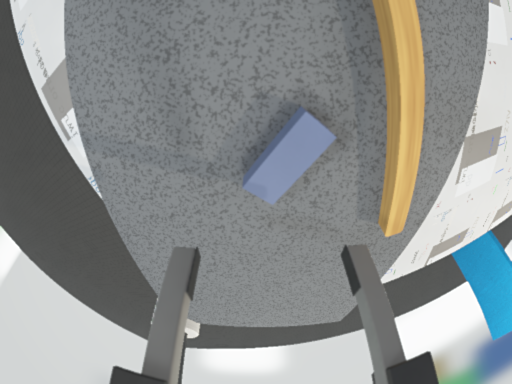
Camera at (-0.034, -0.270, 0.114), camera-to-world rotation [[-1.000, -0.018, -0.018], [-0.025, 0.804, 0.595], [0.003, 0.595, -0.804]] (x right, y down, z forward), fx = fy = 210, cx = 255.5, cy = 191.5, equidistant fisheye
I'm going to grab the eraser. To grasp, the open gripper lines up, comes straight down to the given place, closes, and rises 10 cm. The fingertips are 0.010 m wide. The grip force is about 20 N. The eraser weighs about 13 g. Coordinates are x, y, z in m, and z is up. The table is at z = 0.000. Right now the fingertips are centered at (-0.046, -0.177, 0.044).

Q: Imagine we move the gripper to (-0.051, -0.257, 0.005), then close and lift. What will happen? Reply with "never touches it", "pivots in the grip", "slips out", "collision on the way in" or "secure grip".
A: never touches it

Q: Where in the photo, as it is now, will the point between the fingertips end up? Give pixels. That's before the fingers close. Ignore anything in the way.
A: (288, 84)
